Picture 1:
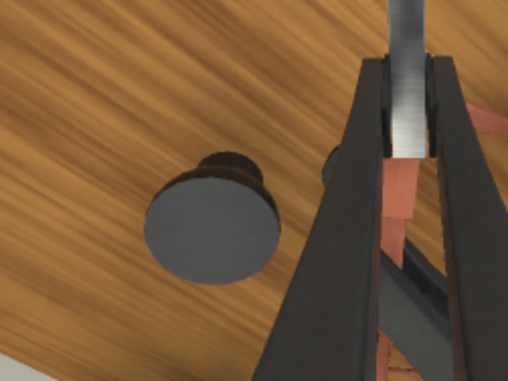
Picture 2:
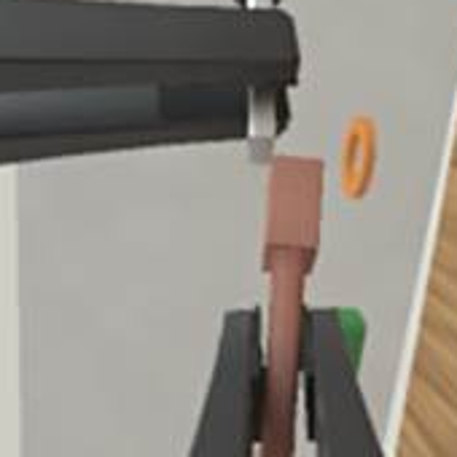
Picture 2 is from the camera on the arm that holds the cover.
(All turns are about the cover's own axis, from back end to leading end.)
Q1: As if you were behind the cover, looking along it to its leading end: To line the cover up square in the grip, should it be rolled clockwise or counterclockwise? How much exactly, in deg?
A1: Counterclockwise, 5°

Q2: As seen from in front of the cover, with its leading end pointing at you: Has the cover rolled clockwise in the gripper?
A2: No

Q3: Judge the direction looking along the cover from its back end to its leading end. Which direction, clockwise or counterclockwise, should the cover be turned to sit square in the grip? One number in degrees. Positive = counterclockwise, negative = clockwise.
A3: +5
